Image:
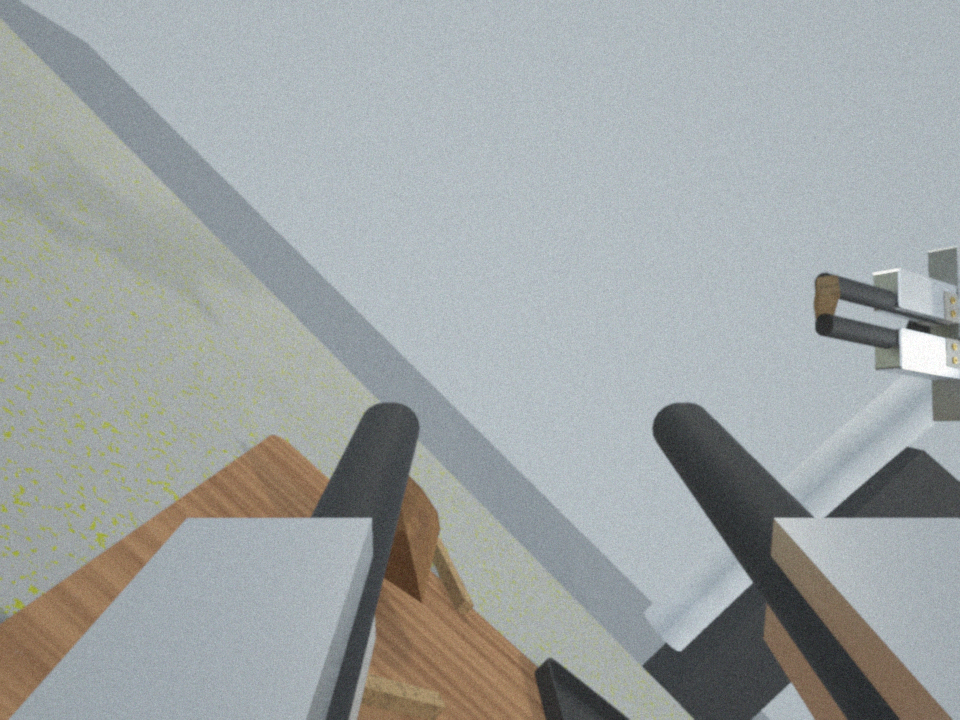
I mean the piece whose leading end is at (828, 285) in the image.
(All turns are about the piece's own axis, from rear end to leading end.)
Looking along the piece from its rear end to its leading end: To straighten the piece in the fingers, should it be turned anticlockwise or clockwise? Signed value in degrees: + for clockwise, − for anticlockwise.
-7
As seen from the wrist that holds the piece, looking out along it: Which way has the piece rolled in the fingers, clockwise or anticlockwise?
Clockwise
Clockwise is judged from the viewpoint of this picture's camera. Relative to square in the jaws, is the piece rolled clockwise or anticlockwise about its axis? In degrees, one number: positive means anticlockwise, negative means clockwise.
7
